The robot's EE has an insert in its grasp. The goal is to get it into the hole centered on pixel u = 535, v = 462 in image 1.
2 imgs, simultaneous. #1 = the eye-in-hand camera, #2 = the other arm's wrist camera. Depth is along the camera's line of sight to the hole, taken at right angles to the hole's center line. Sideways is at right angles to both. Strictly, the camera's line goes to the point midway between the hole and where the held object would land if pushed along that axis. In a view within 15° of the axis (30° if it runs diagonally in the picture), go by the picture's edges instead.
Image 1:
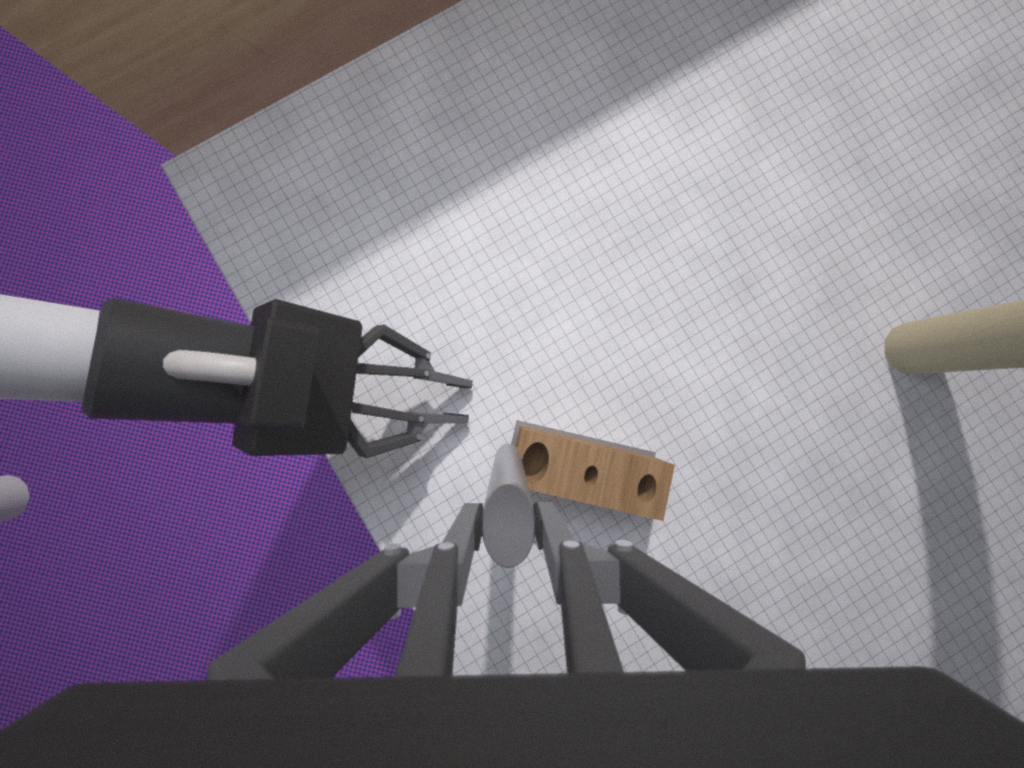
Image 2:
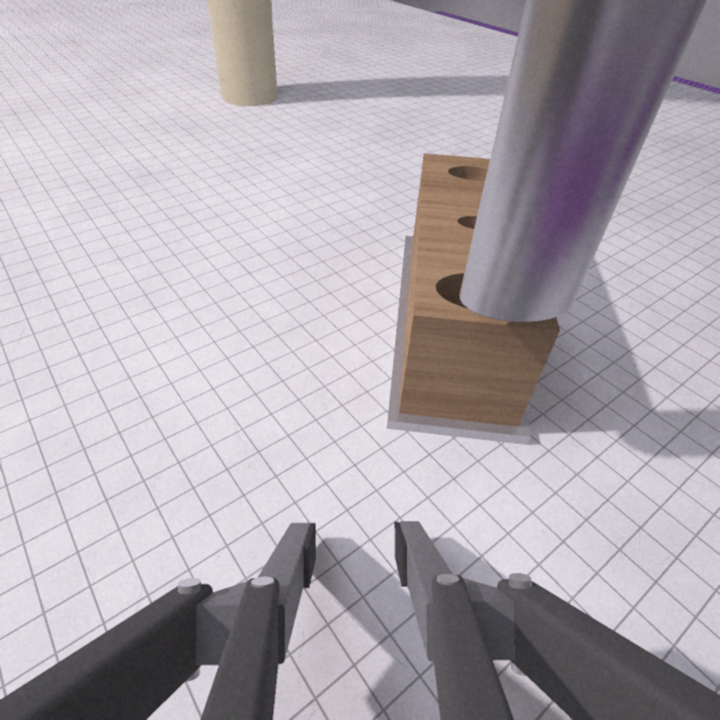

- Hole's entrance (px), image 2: (485, 291)
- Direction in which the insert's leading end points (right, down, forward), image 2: [-0.04, 0.70, 0.71]
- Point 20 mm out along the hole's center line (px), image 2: (498, 241)
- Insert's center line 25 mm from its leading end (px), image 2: (541, 222)
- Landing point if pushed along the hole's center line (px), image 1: (507, 462)
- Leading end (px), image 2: (516, 298)

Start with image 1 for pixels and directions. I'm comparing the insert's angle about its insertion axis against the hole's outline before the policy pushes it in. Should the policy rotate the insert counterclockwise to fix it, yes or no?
No.
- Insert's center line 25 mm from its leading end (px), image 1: (508, 471)
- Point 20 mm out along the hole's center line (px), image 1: (537, 466)
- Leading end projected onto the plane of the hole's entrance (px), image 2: (504, 335)
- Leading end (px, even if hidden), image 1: (507, 465)
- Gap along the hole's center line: 15 mm

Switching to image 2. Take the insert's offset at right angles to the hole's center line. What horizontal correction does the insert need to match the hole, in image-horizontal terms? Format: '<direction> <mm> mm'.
left 10 mm

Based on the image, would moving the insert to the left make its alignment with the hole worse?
No
